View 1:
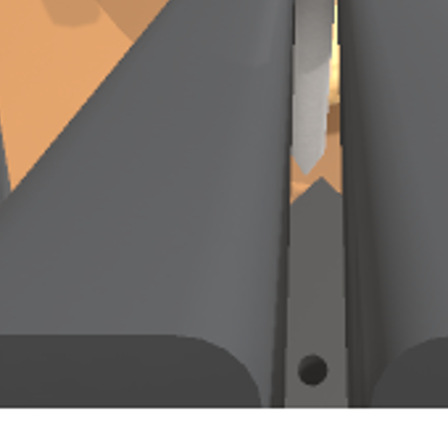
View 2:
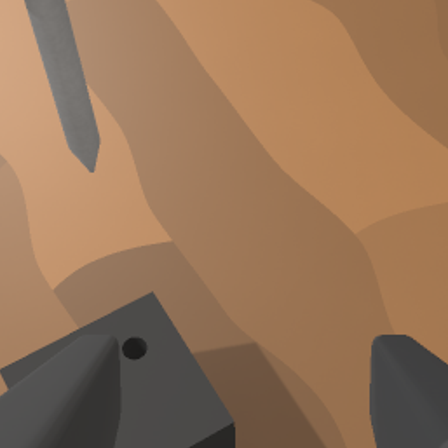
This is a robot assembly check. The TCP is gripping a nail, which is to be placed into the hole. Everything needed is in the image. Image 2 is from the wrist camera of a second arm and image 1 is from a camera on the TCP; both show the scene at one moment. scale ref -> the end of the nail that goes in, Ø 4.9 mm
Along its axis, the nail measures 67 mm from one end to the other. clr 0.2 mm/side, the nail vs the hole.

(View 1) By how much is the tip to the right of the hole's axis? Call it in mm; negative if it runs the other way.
-0.8
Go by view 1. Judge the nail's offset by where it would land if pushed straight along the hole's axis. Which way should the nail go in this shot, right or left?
It should go right.
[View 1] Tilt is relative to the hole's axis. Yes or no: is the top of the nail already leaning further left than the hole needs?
no
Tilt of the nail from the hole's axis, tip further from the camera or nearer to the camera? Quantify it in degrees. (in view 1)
0.2 degrees nearer
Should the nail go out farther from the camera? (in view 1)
No
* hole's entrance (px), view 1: (312, 370)
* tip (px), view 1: (305, 172)
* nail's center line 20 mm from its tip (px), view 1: (309, 99)
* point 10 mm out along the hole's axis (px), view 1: (312, 348)
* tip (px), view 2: (92, 171)
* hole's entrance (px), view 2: (134, 348)
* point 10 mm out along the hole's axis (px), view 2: (129, 326)
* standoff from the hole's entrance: 67.7 mm
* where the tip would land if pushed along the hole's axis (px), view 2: (134, 359)
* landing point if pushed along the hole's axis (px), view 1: (307, 355)
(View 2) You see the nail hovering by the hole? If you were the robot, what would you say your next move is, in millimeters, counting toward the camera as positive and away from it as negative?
-2.7 mm
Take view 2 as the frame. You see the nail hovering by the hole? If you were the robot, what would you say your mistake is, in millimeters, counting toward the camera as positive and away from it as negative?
+2.7 mm
